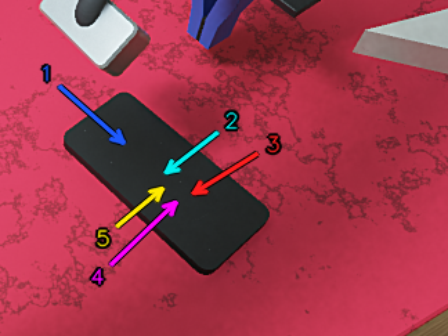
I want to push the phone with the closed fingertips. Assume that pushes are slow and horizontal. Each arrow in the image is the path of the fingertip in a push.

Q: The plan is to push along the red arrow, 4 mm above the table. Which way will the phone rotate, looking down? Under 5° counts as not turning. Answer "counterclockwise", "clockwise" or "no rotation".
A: clockwise
